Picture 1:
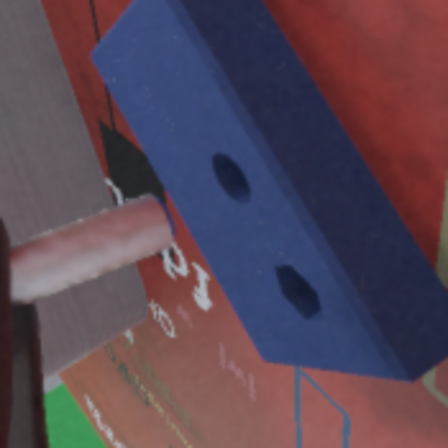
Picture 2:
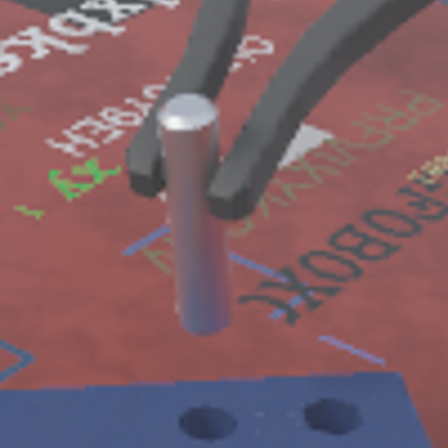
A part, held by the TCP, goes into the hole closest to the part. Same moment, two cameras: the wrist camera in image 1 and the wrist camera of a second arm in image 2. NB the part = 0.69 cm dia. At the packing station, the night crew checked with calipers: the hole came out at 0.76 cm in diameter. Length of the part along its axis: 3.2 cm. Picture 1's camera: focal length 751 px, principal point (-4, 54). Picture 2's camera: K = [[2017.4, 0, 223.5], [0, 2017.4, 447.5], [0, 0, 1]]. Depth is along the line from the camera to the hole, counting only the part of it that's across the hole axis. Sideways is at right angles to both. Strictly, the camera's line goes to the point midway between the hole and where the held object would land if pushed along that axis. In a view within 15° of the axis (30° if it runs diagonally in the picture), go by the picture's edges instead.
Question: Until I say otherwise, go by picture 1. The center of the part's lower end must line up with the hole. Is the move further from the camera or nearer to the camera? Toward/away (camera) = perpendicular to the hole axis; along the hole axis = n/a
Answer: further
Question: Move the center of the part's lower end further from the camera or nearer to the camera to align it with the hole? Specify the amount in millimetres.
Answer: further, 4.1 mm
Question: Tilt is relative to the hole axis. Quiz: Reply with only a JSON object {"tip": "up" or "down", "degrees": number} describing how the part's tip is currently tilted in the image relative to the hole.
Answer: {"tip": "down", "degrees": 8}
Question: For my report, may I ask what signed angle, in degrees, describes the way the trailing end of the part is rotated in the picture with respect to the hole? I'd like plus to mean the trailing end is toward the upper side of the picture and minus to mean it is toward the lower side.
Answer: +8°
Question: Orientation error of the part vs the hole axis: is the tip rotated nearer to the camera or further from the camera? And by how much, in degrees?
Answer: nearer, 4 deg
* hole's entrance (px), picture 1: (230, 178)
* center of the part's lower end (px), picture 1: (165, 218)
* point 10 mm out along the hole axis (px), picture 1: (170, 212)
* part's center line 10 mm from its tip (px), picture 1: (91, 246)
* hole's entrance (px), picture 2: (207, 423)
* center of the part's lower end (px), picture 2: (206, 322)
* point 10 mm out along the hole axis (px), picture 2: (211, 357)
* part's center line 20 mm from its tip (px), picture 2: (194, 190)
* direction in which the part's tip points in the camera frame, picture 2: [0.07, 0.74, 0.67]
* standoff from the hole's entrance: 12.5 mm
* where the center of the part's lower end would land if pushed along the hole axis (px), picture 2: (202, 405)
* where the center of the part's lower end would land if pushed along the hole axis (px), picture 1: (244, 172)
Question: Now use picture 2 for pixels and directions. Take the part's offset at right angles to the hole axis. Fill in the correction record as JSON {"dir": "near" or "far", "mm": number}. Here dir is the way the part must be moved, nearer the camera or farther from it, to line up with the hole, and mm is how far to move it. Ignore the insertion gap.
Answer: {"dir": "near", "mm": 4.0}
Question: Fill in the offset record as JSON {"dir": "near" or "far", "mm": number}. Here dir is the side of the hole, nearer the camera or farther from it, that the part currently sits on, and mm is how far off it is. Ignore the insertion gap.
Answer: {"dir": "far", "mm": 4.0}
